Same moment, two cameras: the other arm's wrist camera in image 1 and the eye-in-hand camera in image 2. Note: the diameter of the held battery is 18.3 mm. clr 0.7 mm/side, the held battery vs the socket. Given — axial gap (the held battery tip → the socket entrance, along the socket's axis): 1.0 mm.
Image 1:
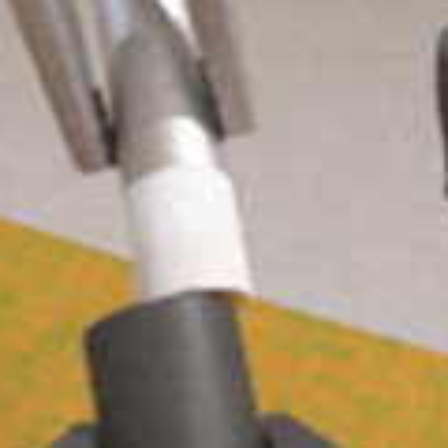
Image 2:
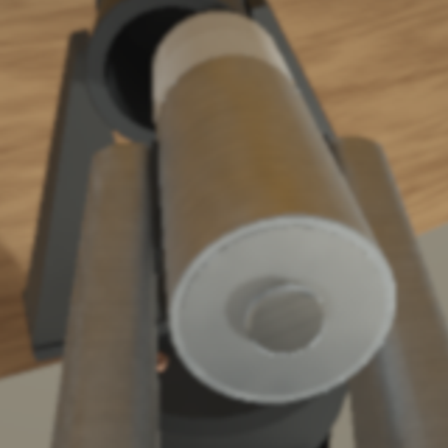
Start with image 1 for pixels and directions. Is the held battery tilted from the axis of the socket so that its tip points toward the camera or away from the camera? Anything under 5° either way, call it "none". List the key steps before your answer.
Tip at (196, 309)
50 mm back along its center line: (151, 55)
If it were straight, that would be at (141, 58)
The difference has a component of 0.8 px toward the camera
At about 3.05 px/mm, that's 0.8 / 3.05 = 0.3 mm
Its rear end leans asin(0.3 / 50) = 0° that way
So: none
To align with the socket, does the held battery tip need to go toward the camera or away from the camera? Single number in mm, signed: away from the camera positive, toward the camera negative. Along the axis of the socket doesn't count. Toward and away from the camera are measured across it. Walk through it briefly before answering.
Image 1: tip at (196, 309), socket at (158, 325)
Image 2: tip at (217, 72), socket at (171, 71)
Let g be the gap along the axis, d the offset away from image 1's camera, and s the offset to the right in image 1
s ≈ 6.5 mm
In image 1 it looks 1.3 mm out along the axis: 0.94 g - 0.33 d + 0.01 s = 1.3
In image 2 it looks 0.2 mm out along the axis: 0.31 g - 0.94 d - 0.16 s = 0.2
Solving: g = 1.0 mm, d = -1.0 mm
So: 1.0
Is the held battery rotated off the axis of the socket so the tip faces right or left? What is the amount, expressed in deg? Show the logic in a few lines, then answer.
Tip at (196, 309)
50 mm back along its center line: (151, 55)
If it were straight, that would be at (141, 58)
The difference has a component of 10.8 px right
At about 5.41 px/mm, that's 10.8 / 5.41 = 2.0 mm
Its rear end leans asin(2.0 / 50) = 2° that way, so its tip points left
So: Left, 2°
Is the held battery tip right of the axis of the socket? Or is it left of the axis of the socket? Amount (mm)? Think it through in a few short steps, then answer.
Tip at (196, 309), socket at (158, 325)
Gap along the axis ≈ 1.0 mm
Pushed straight in, it lands at (197, 315)
Its miss has a component of 40.1 px right
Scale that way ≈ 6.2 px/mm
Offset = 40.1 / 6.2 = 6.5 mm
So: Right, 6.5 mm
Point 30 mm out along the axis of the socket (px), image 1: (127, 166)
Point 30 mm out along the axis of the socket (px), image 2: (170, 150)
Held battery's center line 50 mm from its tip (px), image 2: (261, 232)
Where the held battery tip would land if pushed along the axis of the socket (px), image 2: (216, 70)
